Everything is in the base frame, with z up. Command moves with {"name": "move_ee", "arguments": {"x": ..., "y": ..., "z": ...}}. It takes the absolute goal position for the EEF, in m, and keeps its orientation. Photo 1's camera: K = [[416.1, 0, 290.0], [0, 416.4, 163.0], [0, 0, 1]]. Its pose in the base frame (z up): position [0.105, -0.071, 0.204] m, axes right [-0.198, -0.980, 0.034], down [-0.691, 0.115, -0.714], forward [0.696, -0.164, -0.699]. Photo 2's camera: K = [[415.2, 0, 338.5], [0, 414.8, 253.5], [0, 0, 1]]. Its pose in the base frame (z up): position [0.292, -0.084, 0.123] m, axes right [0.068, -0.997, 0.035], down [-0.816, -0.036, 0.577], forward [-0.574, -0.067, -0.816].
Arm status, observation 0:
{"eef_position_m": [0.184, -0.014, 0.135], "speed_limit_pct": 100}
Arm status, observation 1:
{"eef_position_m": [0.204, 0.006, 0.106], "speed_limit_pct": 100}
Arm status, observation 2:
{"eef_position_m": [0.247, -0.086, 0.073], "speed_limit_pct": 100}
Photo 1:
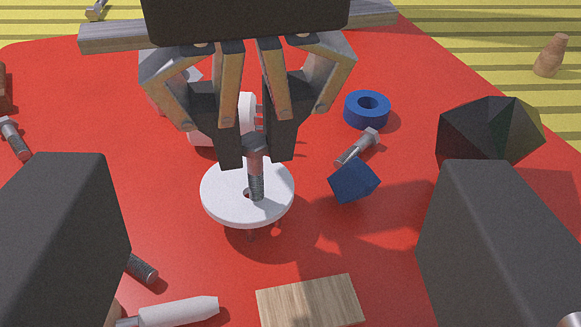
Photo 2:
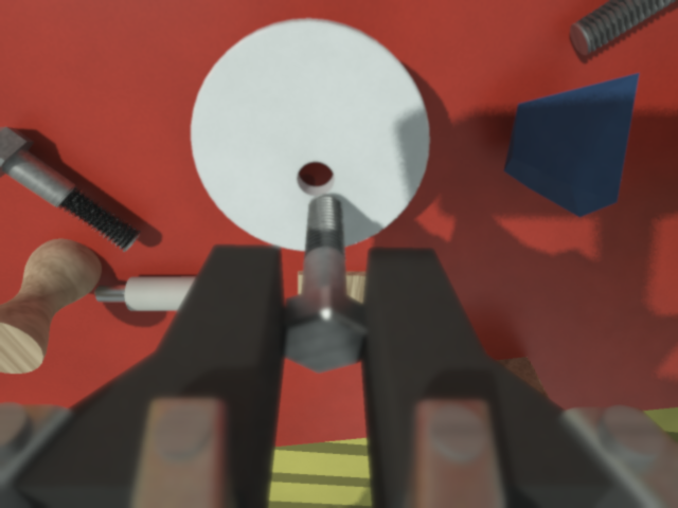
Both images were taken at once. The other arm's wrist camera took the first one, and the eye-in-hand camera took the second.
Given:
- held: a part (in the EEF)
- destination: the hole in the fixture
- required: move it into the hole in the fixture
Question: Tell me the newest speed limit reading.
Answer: 100%
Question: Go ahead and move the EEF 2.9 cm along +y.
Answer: {"name": "move_ee", "arguments": {"x": 0.247, "y": -0.057, "z": 0.073}}
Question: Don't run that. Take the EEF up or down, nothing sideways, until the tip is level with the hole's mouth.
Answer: {"name": "move_ee", "arguments": {"x": 0.247, "y": -0.086, "z": 0.070}}
